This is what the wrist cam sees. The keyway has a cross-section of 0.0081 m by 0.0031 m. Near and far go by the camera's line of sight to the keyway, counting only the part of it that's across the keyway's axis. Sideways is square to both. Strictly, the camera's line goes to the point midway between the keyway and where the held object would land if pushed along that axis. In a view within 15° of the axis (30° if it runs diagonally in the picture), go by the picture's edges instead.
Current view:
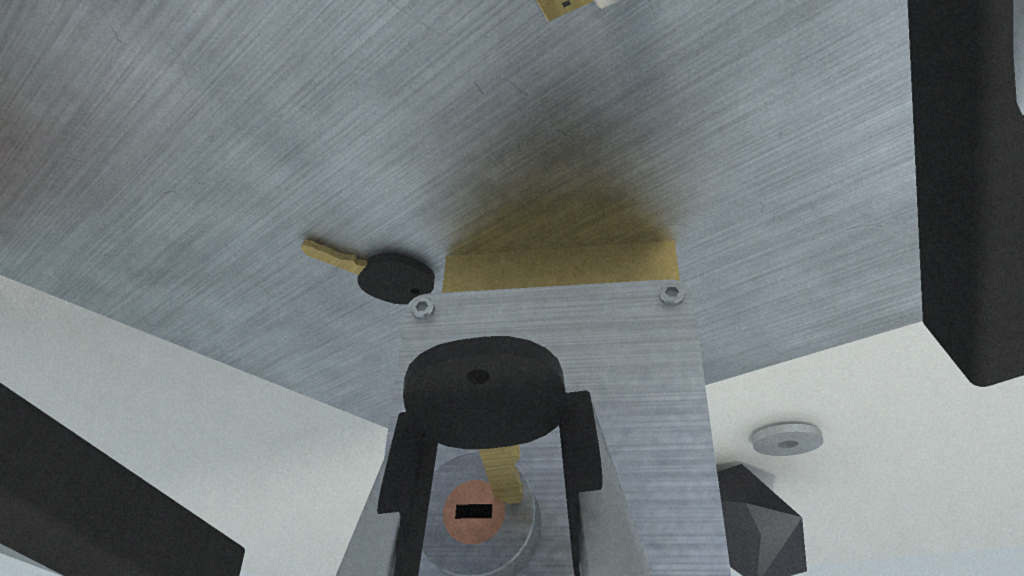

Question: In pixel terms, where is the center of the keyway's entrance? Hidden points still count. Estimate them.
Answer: (473, 511)
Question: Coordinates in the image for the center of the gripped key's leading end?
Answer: (514, 497)
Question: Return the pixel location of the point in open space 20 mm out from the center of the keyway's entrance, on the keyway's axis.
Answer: (452, 481)
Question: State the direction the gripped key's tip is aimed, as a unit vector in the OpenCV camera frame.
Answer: [0.13, 0.69, 0.71]
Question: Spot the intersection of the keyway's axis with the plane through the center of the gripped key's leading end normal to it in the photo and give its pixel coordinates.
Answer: (472, 509)
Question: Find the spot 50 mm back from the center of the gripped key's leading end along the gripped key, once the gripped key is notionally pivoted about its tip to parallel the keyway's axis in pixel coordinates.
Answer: (464, 399)
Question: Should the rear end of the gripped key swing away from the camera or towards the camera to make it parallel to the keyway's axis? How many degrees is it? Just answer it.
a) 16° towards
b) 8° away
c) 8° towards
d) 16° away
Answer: c
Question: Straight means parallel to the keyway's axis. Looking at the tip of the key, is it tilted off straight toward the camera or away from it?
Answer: Toward
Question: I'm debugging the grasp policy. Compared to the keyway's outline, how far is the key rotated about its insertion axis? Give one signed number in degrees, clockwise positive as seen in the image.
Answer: -6°
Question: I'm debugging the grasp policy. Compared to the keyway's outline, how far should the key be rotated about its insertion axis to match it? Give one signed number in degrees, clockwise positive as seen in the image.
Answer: 6°
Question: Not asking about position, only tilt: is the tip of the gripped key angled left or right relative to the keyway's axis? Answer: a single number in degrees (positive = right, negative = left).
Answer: -6
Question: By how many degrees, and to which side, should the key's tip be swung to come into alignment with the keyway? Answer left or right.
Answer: 6 degrees, right
